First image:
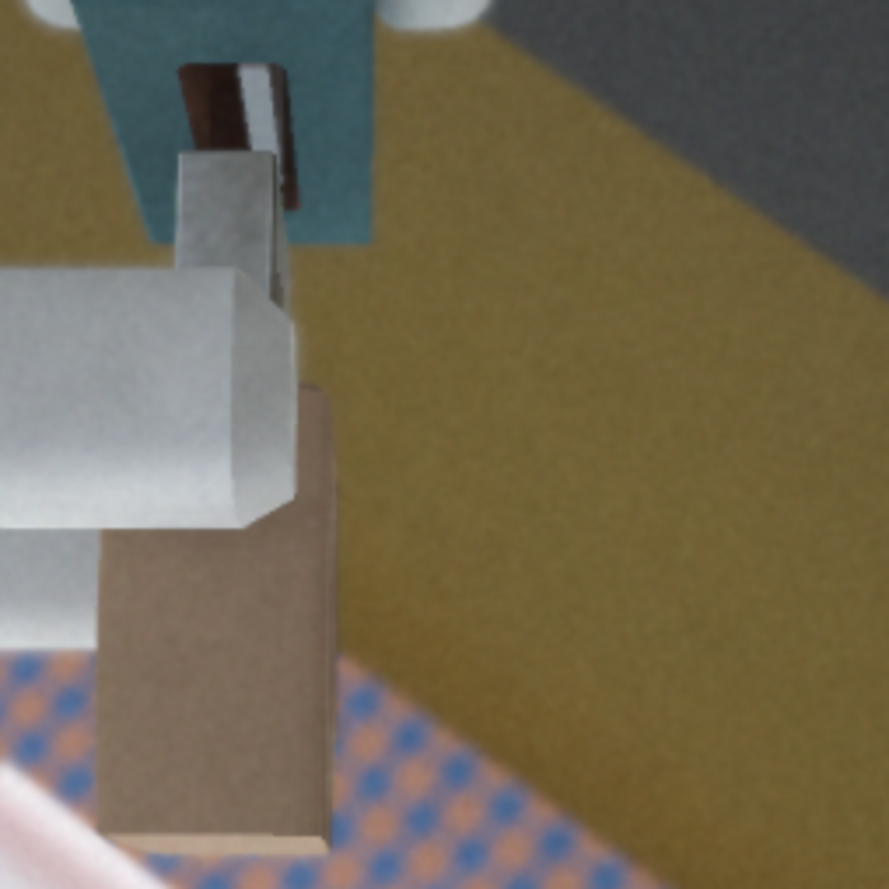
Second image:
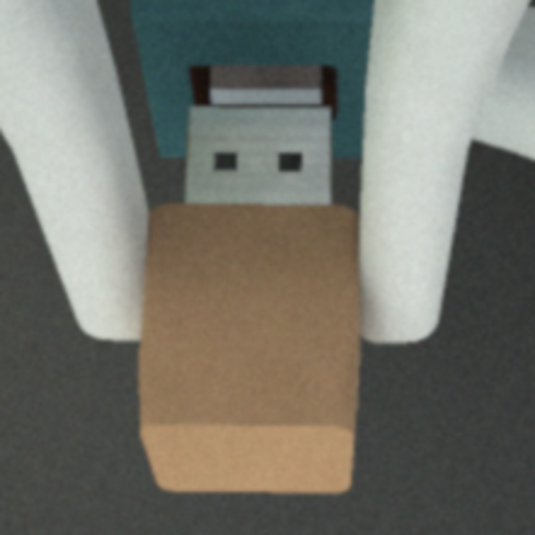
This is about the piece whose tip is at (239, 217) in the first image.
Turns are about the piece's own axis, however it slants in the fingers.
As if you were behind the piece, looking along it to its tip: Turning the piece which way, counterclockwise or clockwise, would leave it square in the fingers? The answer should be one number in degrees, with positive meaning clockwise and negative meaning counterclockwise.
0
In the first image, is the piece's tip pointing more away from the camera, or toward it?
Away
